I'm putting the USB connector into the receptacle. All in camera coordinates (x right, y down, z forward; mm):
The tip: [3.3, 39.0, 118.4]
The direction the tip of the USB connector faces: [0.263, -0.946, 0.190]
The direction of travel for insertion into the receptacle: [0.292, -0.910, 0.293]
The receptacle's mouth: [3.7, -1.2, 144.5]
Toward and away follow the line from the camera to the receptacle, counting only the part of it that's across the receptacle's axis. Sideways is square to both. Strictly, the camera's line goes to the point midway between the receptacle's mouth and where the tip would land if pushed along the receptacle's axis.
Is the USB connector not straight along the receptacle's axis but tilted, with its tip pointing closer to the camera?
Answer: yes

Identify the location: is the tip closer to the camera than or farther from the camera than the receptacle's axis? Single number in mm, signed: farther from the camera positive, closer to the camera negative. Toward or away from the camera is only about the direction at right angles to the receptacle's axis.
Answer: -13

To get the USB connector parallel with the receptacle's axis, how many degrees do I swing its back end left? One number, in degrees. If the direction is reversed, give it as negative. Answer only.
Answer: 2

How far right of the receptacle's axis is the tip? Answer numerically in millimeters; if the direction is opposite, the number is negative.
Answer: 13
